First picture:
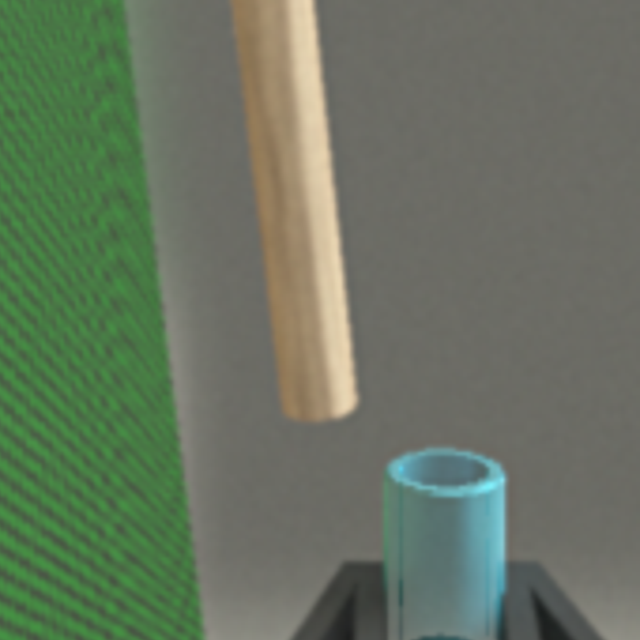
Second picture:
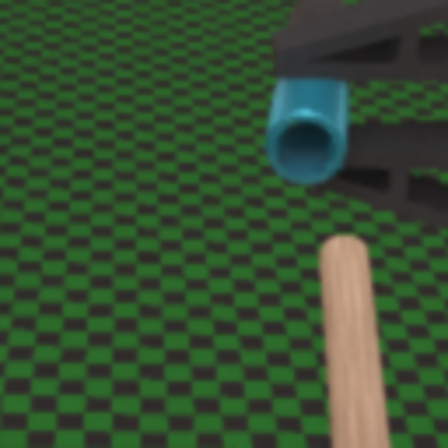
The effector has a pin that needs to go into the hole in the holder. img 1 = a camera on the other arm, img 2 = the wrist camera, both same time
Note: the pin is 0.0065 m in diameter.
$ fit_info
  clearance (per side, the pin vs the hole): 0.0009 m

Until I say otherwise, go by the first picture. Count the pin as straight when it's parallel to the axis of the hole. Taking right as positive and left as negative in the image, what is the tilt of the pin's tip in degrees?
5.5°

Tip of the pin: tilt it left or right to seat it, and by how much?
Left by 5.5°

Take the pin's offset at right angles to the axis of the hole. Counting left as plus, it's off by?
11.3 mm

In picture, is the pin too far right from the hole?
No

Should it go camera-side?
No.

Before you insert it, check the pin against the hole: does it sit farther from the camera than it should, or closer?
Closer

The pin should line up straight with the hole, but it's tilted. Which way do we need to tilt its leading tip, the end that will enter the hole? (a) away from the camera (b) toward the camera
b

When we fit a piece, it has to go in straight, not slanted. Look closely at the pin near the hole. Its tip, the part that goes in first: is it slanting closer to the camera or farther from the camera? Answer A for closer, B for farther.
B
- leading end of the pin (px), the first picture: [319, 405]
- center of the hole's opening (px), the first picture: [444, 469]
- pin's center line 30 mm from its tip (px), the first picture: [280, 70]
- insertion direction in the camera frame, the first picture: [0.00, 0.98, 0.19]
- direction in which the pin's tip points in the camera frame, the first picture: [0.10, 0.96, 0.28]
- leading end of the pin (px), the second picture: [343, 255]
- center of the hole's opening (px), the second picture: [305, 149]
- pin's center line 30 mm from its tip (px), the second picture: [357, 403]
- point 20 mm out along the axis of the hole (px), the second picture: [296, 217]
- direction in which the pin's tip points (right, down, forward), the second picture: [-0.03, -0.53, 0.85]
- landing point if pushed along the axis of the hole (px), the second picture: [345, 226]
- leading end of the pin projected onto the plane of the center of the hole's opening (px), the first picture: [319, 495]
